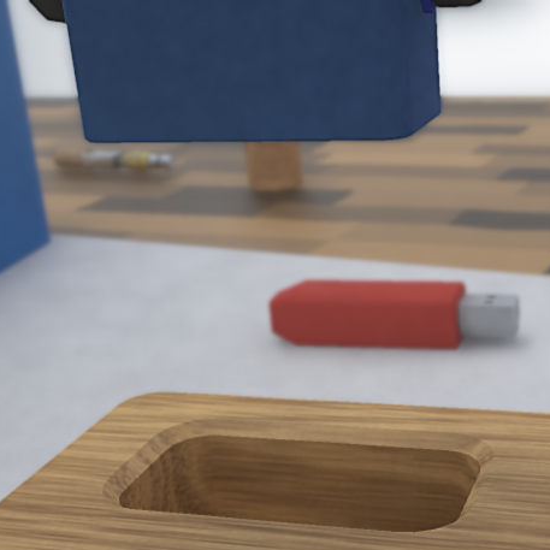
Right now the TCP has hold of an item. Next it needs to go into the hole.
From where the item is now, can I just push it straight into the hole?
Yes. It's lined up and straight, so guide it straight in.
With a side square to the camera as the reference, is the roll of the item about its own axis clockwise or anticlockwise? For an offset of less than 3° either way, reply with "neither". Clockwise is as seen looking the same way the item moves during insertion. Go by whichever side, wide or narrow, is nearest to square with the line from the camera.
clockwise
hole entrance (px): [299, 468]
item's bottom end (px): [264, 127]
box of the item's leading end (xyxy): [74, 112, 447, 144]
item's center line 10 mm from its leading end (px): [254, 30]
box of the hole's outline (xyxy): [100, 421, 488, 528]
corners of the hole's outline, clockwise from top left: [100, 498], [182, 421], [488, 440], [447, 528]
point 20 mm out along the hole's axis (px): [283, 309]
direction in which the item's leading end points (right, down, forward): [0.06, 0.93, 0.36]
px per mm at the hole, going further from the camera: 3.7
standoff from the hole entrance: 40.5 mm
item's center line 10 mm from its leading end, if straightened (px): [254, 30]
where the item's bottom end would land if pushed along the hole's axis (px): [299, 468]
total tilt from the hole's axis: 0°
